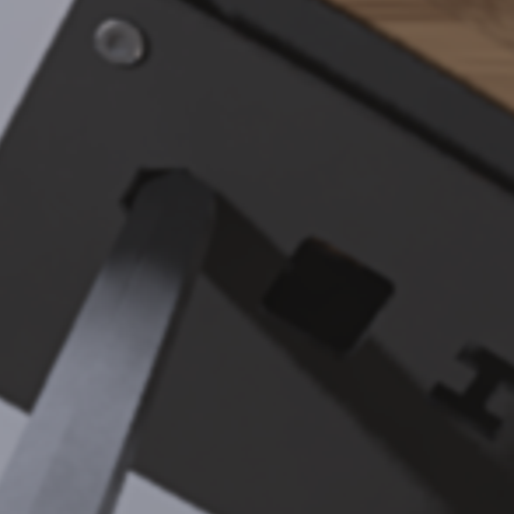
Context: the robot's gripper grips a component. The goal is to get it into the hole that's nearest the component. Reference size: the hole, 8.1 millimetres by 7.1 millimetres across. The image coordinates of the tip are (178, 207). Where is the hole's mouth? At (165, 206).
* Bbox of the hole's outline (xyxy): [125, 171, 206, 241]
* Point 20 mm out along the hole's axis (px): (122, 307)
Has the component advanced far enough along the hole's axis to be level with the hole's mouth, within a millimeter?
Yes
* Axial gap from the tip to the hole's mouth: 0.9 mm
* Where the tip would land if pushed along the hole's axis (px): (180, 203)
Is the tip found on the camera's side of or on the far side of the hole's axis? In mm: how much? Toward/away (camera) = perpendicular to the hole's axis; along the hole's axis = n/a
0.9 mm to the camera's side
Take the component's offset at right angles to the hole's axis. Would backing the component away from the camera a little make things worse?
No
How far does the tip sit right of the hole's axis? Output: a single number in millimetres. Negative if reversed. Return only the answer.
+1.2
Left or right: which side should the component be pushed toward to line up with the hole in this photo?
left
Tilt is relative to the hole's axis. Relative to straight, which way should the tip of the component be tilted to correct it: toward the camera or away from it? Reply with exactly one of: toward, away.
toward
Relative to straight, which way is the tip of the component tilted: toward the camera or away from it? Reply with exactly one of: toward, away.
away
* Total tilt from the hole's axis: 6°
